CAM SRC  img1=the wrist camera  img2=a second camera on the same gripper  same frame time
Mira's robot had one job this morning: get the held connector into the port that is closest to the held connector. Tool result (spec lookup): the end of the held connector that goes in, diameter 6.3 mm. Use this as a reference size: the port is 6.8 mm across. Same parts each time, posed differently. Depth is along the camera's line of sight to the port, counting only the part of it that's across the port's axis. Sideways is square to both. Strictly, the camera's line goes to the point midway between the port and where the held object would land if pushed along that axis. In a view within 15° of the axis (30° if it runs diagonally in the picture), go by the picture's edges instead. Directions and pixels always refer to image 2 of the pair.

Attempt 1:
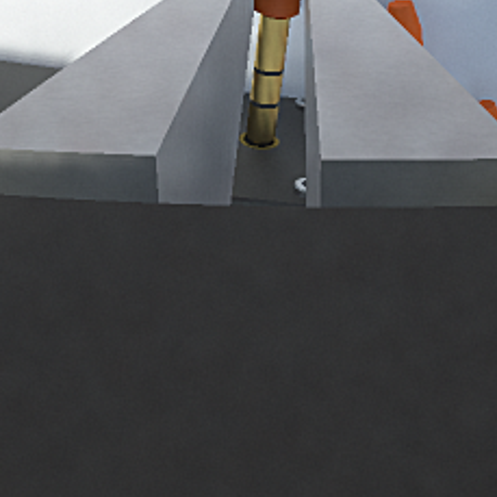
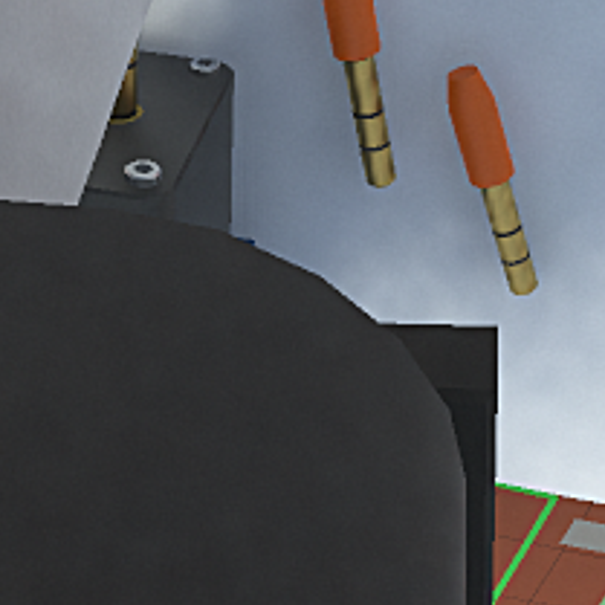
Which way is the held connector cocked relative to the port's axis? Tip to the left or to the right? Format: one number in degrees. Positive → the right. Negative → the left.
0
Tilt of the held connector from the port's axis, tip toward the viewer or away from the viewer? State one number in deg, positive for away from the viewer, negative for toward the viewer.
0

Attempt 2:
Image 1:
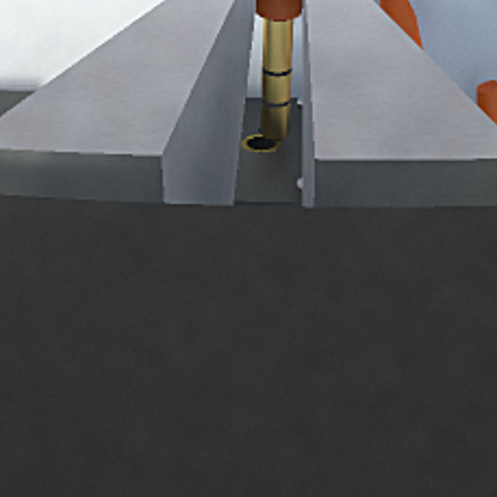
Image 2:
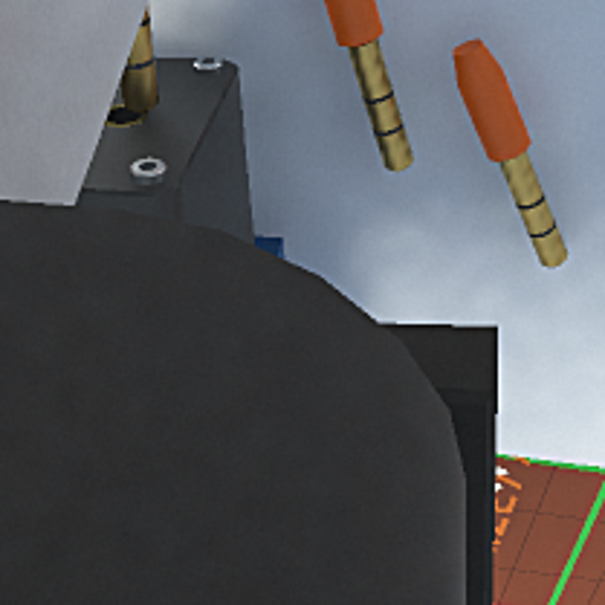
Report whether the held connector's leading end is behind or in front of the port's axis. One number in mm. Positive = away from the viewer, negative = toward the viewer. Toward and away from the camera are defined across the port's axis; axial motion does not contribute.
0.5
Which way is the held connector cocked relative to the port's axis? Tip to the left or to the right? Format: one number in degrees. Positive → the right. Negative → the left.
0
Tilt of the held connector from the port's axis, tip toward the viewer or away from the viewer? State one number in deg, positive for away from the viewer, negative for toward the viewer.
5

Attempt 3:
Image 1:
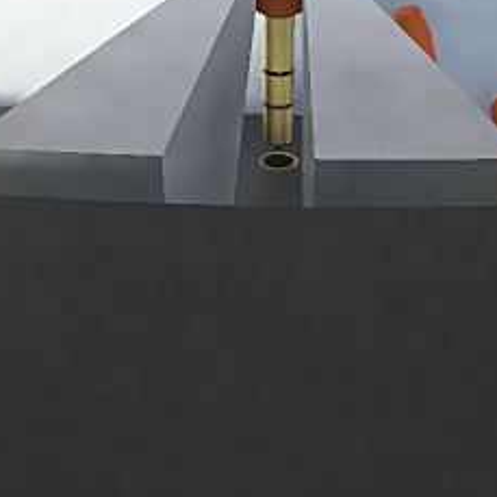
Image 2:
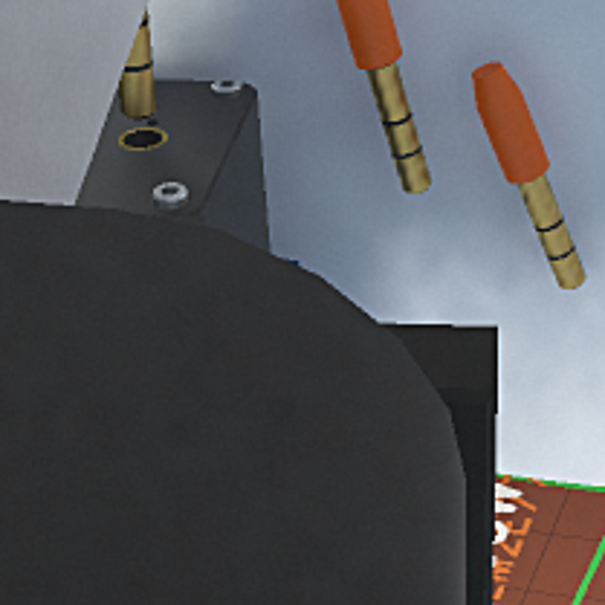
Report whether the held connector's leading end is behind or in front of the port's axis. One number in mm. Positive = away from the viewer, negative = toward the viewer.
0.2
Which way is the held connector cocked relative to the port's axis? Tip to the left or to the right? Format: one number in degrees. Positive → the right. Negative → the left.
0
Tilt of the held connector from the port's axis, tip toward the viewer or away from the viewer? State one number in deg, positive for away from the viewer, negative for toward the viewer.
0

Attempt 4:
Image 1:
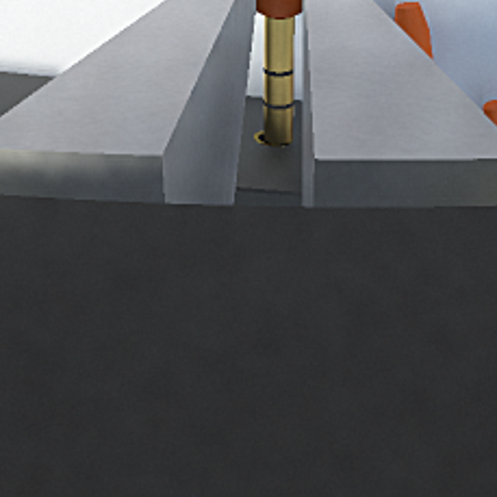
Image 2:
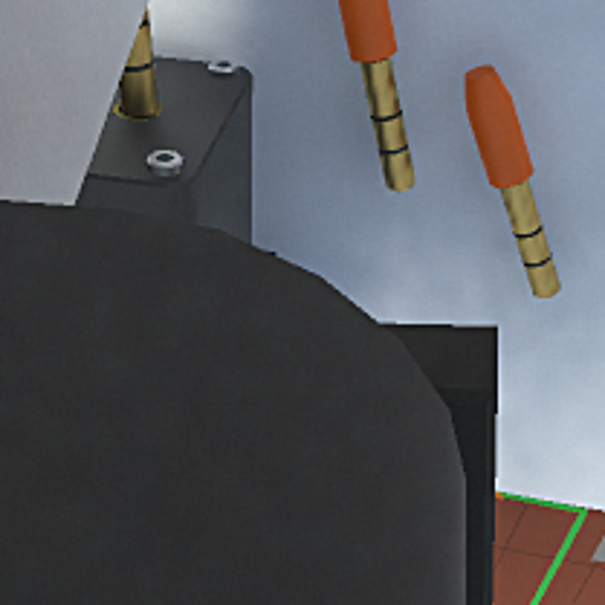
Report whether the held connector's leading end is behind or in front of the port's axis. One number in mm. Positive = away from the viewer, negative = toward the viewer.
-2.3
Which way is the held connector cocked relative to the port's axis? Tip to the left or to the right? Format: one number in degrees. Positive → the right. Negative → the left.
5
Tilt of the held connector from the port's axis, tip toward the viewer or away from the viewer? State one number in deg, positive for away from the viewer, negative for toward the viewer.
2
